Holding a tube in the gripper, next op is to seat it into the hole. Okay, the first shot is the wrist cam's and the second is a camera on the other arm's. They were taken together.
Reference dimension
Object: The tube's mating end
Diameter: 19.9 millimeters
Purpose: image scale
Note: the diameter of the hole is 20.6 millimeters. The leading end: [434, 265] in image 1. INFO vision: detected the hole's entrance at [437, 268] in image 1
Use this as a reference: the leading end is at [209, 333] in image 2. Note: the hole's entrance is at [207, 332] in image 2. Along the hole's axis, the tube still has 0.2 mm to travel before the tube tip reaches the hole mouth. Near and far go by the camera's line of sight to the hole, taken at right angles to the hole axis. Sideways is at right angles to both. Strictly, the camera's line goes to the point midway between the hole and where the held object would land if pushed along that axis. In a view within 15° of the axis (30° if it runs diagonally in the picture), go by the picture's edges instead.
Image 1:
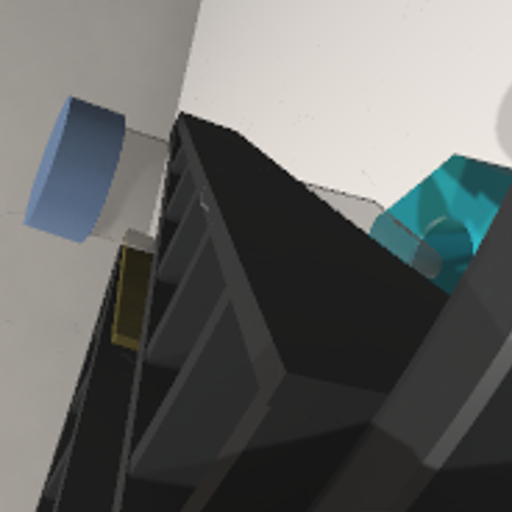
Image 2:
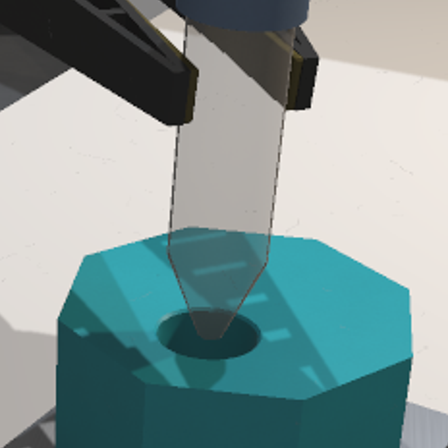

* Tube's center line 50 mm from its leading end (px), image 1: [198, 208]
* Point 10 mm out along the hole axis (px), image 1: [395, 260]
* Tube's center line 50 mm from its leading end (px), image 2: [232, 102]
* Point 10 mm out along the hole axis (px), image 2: [210, 288]
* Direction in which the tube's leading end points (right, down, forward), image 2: [-0.09, 0.88, 0.46]
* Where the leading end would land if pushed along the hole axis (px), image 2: [209, 334]
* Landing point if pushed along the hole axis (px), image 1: [435, 265]
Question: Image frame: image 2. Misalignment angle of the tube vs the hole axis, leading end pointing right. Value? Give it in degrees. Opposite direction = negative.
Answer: -1
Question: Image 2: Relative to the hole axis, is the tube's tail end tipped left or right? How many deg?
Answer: Right, 1 degree
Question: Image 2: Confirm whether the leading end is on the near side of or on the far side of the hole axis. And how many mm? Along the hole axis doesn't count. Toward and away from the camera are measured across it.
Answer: Near side, 1 mm
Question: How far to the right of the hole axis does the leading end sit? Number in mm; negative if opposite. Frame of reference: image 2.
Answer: 0
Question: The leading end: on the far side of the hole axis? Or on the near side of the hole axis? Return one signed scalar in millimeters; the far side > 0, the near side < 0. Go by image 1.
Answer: 1
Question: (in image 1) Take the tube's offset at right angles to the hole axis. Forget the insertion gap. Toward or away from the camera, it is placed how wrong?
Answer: Too far away from the camera
